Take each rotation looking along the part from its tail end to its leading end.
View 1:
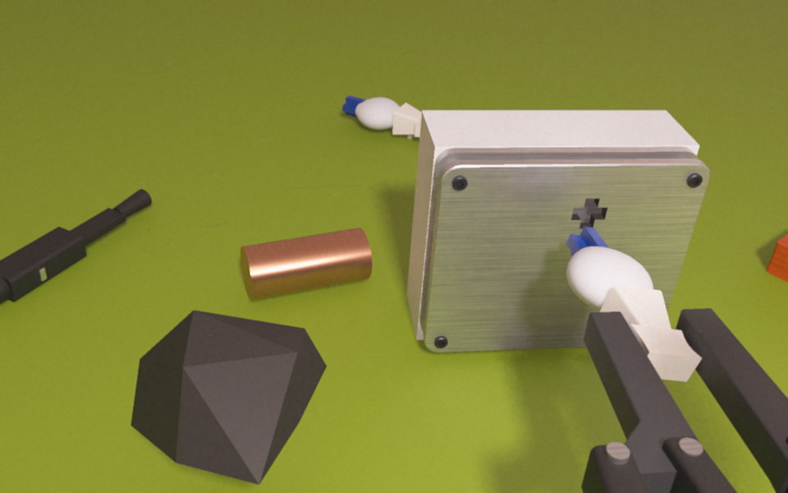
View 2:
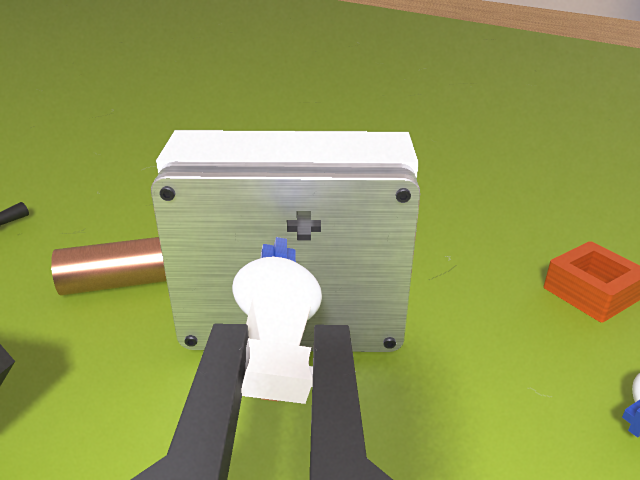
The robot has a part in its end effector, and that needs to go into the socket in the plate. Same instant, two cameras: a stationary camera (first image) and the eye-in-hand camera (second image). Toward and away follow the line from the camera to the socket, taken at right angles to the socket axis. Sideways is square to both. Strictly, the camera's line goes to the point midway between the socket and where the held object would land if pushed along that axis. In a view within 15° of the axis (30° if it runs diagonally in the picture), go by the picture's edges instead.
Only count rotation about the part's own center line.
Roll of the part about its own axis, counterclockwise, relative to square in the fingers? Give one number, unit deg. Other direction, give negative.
-14
